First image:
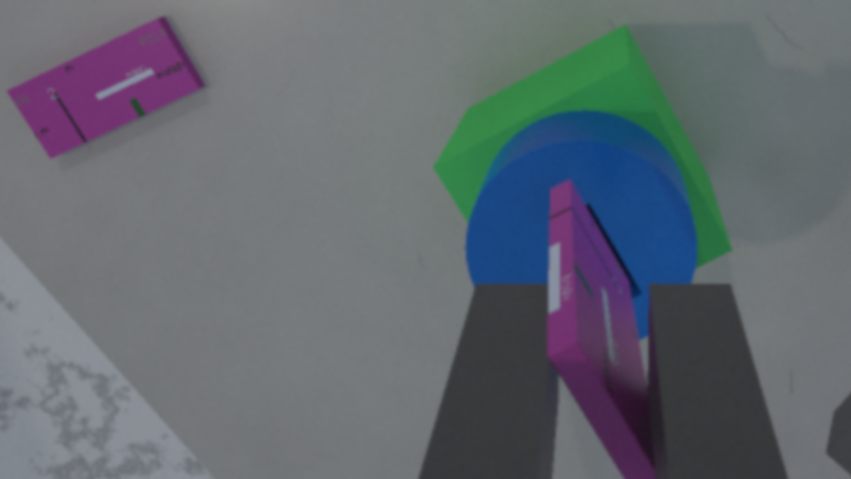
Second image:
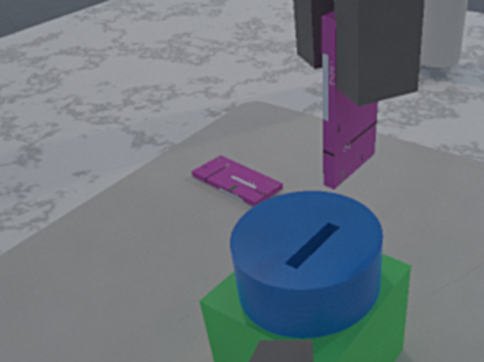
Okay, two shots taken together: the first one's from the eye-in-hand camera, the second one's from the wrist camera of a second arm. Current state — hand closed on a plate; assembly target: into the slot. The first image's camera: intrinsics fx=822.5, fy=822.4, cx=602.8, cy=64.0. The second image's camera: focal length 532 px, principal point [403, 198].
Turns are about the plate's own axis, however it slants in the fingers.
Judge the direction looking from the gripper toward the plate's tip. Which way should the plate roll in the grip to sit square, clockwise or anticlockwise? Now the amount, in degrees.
28° clockwise
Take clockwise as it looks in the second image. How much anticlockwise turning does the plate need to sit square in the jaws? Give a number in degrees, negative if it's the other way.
-28
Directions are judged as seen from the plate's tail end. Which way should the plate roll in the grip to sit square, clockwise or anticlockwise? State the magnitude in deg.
28° clockwise
